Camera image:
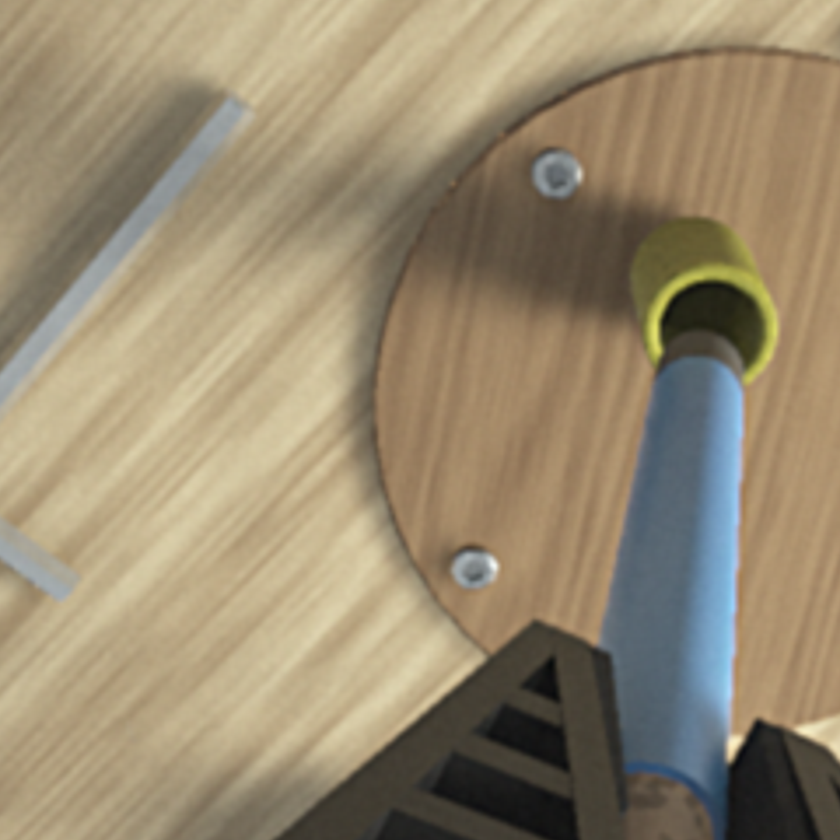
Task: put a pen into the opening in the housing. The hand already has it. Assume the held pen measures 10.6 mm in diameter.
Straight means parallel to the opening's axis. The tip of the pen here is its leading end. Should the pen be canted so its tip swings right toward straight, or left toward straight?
Left
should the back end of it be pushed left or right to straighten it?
right
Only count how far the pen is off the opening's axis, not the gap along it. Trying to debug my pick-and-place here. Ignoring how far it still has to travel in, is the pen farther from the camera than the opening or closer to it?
Farther
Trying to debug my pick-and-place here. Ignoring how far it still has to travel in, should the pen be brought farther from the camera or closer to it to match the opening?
Closer
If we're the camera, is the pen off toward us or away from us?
away from us
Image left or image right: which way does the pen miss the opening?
Image left
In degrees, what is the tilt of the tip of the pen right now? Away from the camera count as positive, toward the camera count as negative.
+6°
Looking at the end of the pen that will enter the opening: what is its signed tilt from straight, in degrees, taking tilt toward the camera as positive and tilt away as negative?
-6°
